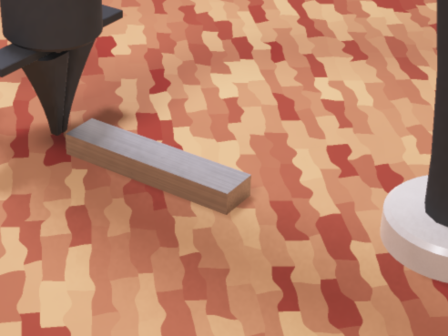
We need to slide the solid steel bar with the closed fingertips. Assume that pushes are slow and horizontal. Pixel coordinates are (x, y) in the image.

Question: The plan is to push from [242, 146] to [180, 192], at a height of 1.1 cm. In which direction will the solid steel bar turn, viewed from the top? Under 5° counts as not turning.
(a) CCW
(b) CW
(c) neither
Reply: b
